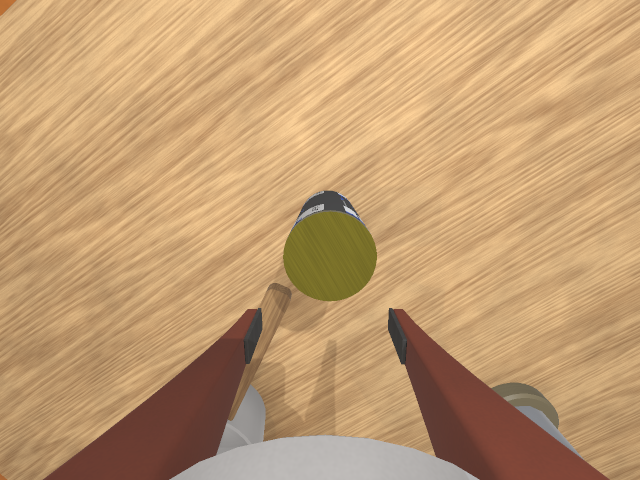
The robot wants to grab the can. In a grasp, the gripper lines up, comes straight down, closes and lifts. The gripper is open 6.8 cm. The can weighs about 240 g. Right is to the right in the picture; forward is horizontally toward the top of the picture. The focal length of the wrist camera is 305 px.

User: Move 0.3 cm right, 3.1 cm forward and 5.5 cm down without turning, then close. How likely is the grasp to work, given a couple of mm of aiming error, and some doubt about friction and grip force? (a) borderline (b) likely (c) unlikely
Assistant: b

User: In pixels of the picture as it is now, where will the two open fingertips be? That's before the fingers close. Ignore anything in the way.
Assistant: (280, 238) and (379, 237)

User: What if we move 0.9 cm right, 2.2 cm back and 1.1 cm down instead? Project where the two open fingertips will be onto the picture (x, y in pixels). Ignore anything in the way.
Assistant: (282, 343) and (397, 343)

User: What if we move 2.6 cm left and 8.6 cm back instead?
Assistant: (225, 445) and (337, 446)

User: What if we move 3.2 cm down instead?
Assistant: (272, 293) and (377, 293)

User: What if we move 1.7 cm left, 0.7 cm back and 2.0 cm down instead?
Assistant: (241, 312) and (352, 312)

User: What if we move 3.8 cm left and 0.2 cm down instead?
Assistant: (194, 315) and (318, 315)

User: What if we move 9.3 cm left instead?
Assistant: (92, 317) and (216, 317)

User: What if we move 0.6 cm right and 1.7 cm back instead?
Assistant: (273, 345) and (396, 345)

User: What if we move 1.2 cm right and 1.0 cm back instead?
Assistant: (284, 335) and (409, 335)
